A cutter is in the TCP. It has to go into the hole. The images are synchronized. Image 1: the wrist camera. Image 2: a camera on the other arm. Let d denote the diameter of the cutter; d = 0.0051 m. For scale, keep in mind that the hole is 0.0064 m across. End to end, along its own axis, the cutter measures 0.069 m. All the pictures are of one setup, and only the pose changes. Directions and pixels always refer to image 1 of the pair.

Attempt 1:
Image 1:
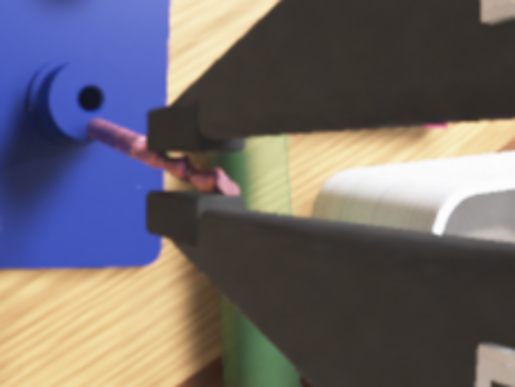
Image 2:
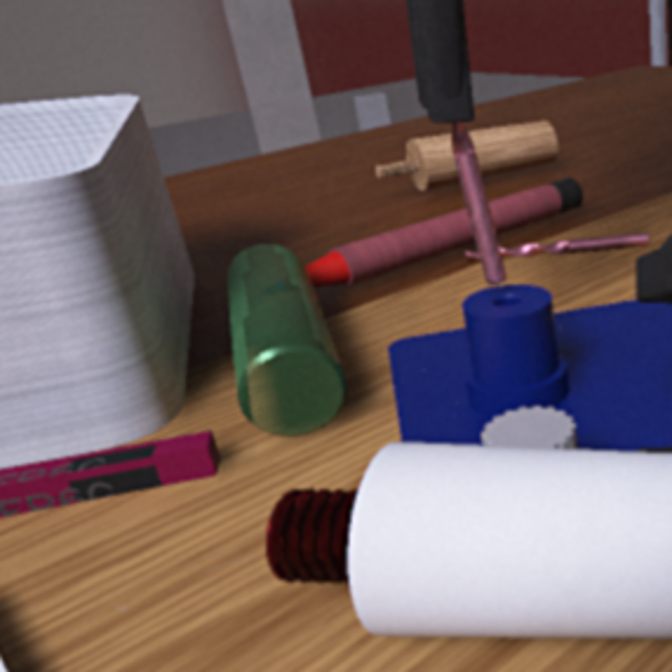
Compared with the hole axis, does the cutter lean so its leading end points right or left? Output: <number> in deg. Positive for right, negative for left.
-5.0

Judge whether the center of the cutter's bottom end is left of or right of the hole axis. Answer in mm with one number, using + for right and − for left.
0.6
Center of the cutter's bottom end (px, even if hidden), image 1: (95, 128)

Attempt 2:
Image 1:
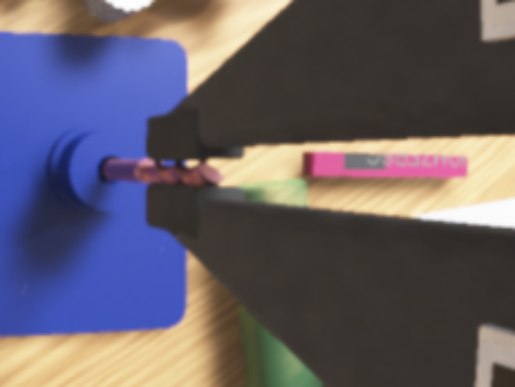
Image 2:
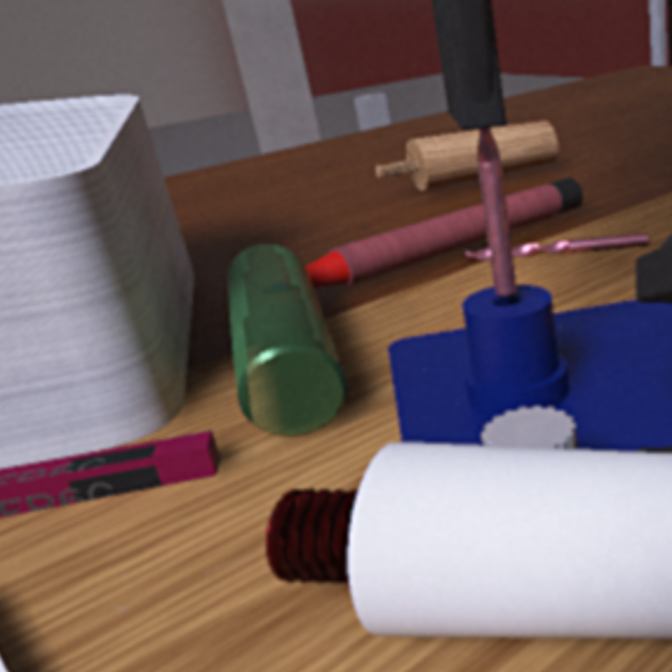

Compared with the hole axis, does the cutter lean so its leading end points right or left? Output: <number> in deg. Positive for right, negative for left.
0.0

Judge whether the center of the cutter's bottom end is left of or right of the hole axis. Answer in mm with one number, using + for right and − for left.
0.0
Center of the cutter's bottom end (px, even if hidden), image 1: (112, 170)

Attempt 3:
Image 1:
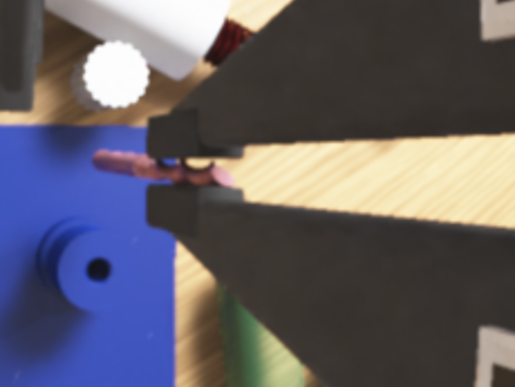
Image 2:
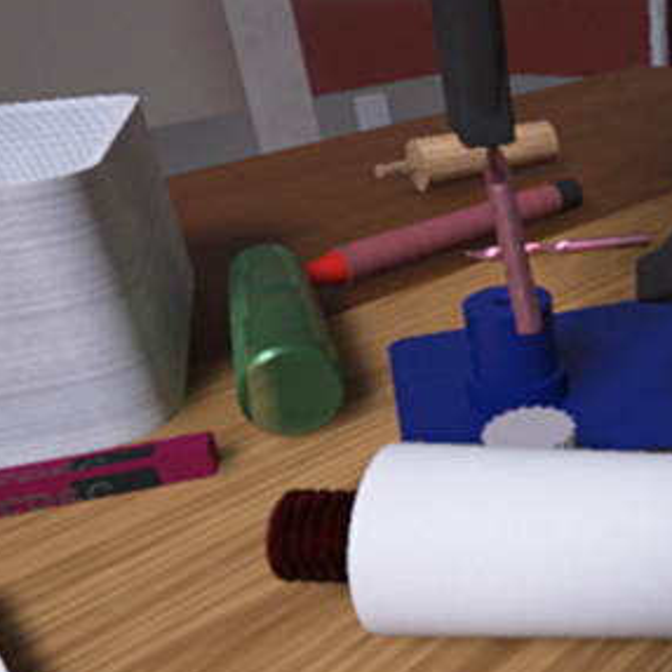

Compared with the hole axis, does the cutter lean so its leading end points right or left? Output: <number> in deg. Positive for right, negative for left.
-4.2

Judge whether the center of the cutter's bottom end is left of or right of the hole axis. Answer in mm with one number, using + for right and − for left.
0.0
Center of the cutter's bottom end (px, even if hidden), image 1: (101, 161)
